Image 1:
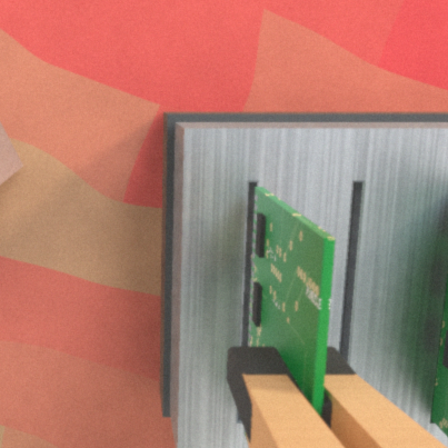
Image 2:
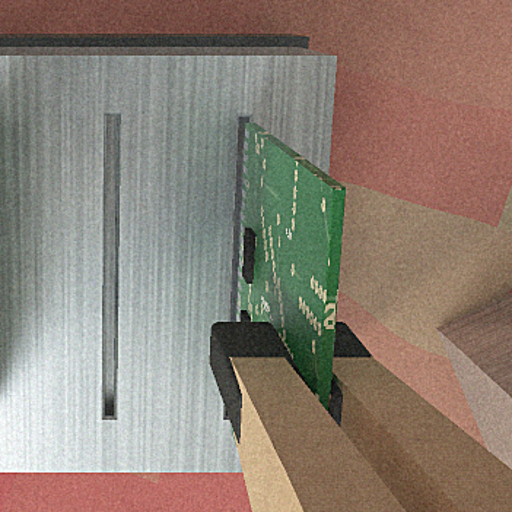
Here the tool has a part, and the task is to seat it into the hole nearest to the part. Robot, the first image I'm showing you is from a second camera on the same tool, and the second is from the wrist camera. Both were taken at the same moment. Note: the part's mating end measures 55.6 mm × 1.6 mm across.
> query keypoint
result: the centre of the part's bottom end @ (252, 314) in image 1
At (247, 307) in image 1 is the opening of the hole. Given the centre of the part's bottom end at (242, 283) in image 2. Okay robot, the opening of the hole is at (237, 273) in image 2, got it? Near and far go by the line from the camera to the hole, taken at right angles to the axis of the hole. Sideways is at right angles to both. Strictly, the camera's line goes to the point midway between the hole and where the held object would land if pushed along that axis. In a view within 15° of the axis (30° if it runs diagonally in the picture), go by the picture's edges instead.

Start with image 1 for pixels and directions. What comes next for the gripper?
It's lined up and straight, so guide it straight in.
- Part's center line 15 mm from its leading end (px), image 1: (264, 334)
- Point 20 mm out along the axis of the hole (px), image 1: (262, 332)
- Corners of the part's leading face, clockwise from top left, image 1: (254, 190), (262, 190), (250, 428), (243, 428)
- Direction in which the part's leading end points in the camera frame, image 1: [0.00, -0.29, 0.96]
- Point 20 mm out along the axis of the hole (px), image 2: (255, 305)
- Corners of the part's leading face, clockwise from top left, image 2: (245, 127), (254, 127), (240, 427), (231, 427)
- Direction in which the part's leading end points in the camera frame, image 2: [0.00, -0.29, 0.96]
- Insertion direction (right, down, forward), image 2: [0.00, -0.29, 0.96]
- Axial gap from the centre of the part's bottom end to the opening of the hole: 0.67 cm
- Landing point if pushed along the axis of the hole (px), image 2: (236, 273)
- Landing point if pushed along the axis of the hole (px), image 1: (248, 307)
